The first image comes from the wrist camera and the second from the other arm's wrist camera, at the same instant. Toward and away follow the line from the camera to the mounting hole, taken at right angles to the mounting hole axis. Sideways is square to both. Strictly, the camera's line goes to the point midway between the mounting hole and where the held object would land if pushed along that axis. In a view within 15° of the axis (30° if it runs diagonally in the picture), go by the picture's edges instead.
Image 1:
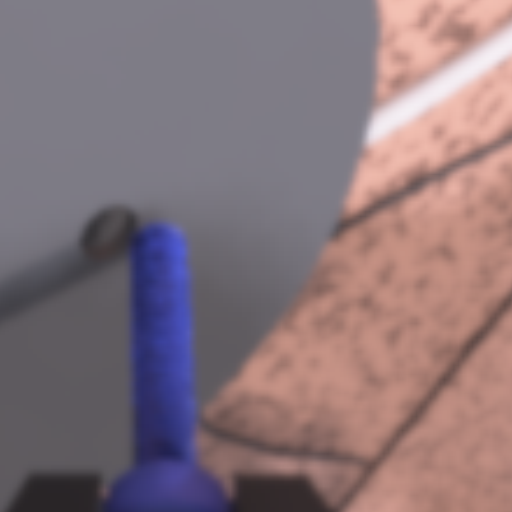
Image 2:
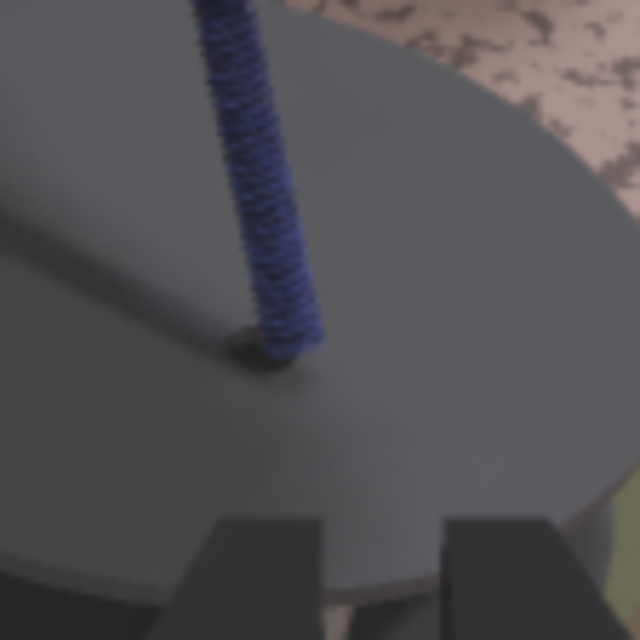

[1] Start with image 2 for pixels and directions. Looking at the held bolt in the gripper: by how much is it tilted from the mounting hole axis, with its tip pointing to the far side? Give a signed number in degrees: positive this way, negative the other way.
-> -17
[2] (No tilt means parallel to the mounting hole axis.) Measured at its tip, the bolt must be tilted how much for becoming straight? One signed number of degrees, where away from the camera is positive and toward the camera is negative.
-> +17°
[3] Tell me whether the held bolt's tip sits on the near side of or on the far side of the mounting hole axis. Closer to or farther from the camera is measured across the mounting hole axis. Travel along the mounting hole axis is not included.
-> near side
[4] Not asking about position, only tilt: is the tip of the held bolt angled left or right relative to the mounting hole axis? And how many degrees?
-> right, 23 degrees
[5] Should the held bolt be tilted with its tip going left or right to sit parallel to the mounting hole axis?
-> left
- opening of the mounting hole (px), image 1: (108, 232)
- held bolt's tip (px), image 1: (158, 243)
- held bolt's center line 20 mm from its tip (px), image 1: (162, 376)
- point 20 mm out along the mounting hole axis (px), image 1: (206, 348)
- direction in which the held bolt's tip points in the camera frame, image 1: [0.00, -0.67, 0.74]
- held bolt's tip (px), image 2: (295, 345)
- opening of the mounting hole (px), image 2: (261, 348)
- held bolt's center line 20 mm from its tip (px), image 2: (250, 138)
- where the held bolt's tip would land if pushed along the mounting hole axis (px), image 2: (289, 373)
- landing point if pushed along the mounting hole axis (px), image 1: (143, 226)
